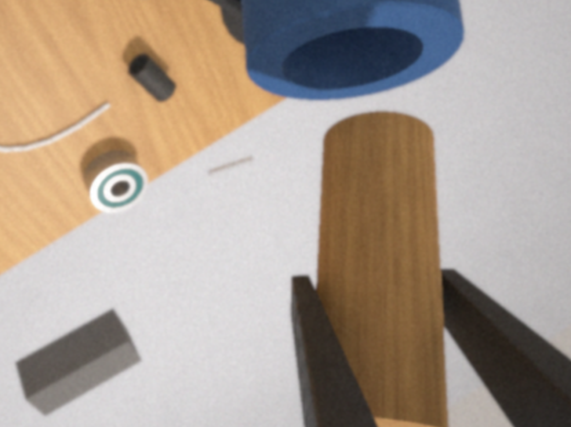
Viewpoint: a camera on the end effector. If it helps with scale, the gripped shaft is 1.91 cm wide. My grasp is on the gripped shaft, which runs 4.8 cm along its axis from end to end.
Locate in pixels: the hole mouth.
(350, 61)
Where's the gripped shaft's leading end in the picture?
(377, 141)
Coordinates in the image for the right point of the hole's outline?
(423, 48)
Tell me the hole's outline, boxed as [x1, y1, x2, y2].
[281, 26, 423, 88]
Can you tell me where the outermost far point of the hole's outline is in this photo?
(354, 86)
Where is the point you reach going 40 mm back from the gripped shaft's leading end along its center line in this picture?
(377, 368)
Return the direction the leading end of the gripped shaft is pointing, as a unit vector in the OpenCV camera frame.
[0.13, -0.90, 0.42]
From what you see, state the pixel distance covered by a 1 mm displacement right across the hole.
6.0
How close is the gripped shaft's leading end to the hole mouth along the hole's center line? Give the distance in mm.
13.0 mm
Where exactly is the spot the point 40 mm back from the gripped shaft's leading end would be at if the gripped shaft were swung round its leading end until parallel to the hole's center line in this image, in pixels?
(402, 372)
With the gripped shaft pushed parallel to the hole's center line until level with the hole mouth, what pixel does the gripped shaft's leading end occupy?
(369, 74)
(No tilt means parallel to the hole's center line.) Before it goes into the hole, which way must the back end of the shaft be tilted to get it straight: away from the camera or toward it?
The back end must be tilted 15.6° away from the camera.
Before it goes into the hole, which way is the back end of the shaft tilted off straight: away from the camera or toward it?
The back end is tilted 15.6° toward the camera.
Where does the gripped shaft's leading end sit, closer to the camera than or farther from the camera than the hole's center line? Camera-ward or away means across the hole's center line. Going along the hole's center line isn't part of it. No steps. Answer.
farther
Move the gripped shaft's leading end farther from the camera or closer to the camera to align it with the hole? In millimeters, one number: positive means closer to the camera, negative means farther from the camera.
7.2
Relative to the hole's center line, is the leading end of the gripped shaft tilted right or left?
right
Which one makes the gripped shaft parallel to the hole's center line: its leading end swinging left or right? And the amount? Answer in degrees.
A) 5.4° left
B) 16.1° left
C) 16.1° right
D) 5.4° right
A
